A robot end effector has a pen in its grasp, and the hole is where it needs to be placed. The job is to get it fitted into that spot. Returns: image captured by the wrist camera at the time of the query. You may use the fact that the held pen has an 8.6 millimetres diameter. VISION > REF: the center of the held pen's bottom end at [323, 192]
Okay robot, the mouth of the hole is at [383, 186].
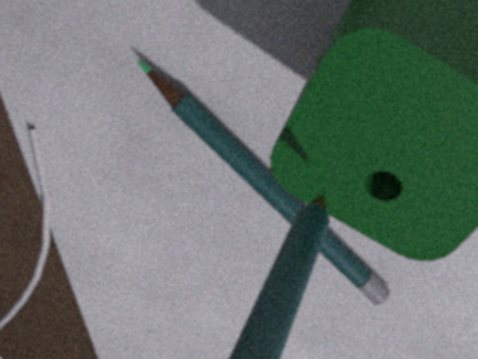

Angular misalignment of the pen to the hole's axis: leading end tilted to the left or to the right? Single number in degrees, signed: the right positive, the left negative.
-1
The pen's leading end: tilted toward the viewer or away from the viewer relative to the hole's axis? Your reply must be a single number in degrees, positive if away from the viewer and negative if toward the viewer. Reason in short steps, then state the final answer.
If it were straight, the pen would be seen about 42° from end-on
It's seen about 23° from end-on
Its back end leans 42 - 23 = 19° toward the viewer, so its leading end points away from the viewer
Final answer: 19
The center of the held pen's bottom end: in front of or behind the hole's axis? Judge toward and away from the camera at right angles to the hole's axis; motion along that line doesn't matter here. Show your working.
Leading end at [323, 192], hole at [383, 186]
Gap along the axis ≈ 7.2 mm
Pushed straight in, it lands at [330, 176]
Its miss has a component of 8.7 px away from the viewer
Scale that way ≈ 2.91 px/mm
Offset = 8.7 / 2.91 = 3.0 mm
Final answer: behind
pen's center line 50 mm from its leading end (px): [288, 278]
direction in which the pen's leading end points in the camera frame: [0.21, -0.48, 0.85]
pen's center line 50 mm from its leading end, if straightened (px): [266, 332]
